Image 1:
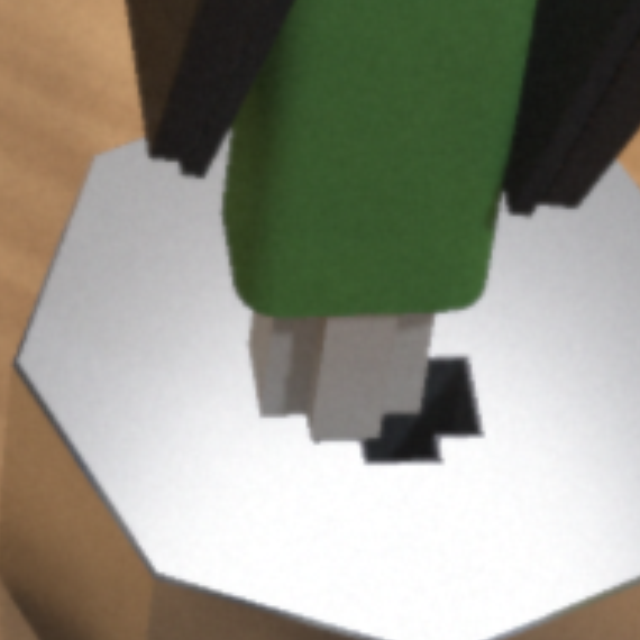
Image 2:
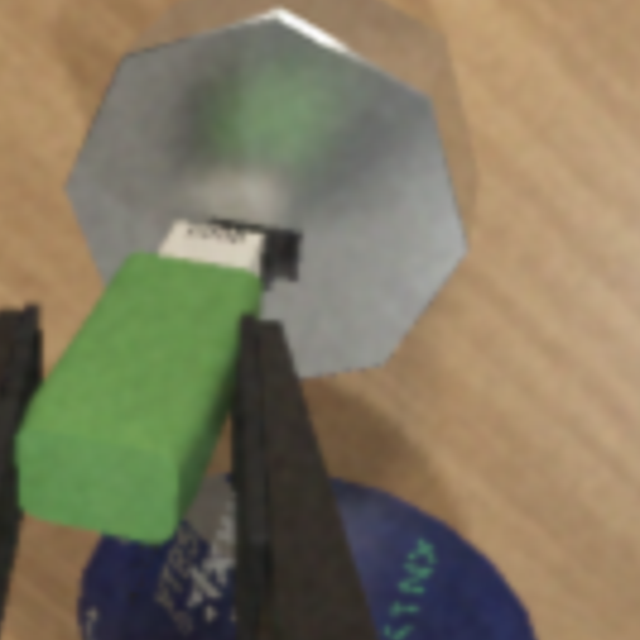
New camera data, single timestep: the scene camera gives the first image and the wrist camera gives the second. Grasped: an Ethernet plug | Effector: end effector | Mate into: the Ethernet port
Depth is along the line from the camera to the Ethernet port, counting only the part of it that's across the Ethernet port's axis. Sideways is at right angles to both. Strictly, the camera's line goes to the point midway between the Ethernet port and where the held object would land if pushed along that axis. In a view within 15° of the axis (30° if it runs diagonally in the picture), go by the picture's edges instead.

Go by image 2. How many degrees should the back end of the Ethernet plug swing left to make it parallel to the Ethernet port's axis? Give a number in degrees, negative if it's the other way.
0.0

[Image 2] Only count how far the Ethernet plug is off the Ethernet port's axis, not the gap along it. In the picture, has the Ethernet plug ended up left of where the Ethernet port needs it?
Yes

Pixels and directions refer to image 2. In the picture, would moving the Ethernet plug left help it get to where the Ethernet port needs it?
No

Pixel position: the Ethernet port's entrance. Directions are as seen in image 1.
[391, 399]

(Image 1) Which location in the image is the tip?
[332, 380]

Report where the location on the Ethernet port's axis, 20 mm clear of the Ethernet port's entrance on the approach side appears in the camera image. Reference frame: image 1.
[419, 226]

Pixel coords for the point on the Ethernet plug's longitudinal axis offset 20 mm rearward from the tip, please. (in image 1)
[358, 206]

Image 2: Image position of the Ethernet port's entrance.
[254, 249]

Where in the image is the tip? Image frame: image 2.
[218, 249]

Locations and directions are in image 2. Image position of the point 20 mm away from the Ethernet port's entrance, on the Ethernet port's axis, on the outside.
[221, 320]

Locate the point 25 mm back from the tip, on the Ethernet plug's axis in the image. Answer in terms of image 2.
[170, 341]

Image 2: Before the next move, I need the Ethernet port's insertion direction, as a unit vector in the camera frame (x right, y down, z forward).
[0.25, -0.53, 0.81]

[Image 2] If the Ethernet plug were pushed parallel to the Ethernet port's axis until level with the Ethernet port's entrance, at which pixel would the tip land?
[222, 242]

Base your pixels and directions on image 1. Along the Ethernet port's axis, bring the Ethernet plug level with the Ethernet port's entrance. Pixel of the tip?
[330, 398]
